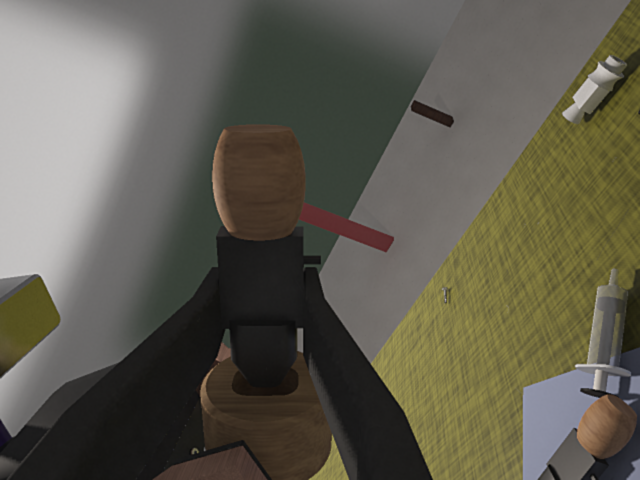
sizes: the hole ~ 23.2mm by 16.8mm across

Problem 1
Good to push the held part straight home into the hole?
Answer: Yes. It's lined up and straight, so push it straight in.
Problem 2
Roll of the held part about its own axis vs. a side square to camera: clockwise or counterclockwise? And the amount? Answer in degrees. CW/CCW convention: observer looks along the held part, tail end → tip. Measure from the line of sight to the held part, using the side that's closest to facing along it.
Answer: 5.4° clockwise
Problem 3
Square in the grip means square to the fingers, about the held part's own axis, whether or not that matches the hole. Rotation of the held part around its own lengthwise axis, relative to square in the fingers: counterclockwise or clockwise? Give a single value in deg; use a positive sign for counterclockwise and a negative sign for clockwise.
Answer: 0.0
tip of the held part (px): (265, 380)
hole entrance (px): (265, 380)
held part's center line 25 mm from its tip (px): (263, 317)
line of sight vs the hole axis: 54.2°
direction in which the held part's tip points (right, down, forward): [-0.01, 0.94, 0.35]
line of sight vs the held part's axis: 54.2°
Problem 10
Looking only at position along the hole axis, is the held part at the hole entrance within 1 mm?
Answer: yes
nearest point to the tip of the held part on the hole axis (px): (265, 380)
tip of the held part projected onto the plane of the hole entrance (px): (265, 380)
